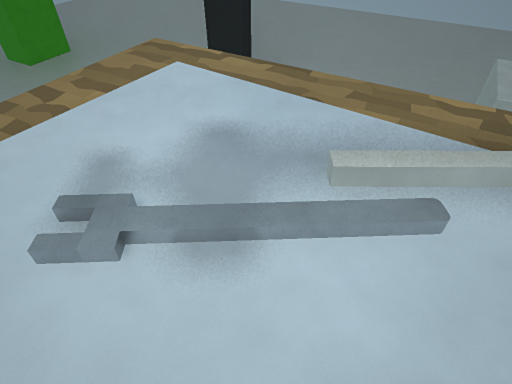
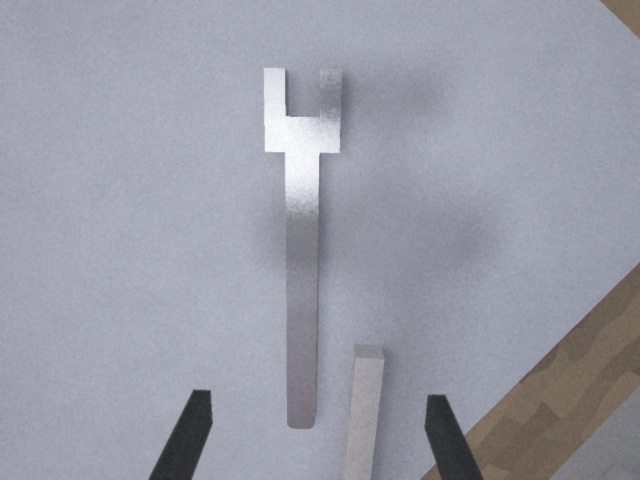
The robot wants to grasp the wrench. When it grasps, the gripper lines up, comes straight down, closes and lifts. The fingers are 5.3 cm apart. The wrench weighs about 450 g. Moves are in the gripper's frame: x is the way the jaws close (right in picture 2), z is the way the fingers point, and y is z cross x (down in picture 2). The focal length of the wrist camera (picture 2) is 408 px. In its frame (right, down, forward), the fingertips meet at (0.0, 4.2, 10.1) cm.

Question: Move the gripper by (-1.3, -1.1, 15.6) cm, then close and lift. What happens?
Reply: It's held firmly, and lifts cleanly.

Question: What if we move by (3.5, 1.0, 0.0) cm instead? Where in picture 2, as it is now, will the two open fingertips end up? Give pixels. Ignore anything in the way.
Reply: (351, 444) and (560, 449)

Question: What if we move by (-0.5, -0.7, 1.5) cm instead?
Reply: (206, 351) and (396, 355)

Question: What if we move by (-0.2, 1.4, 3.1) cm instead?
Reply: (233, 382) and (393, 386)

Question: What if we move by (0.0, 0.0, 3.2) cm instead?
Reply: (238, 341) and (401, 344)

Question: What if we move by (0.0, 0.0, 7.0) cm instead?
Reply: (256, 295) and (385, 298)
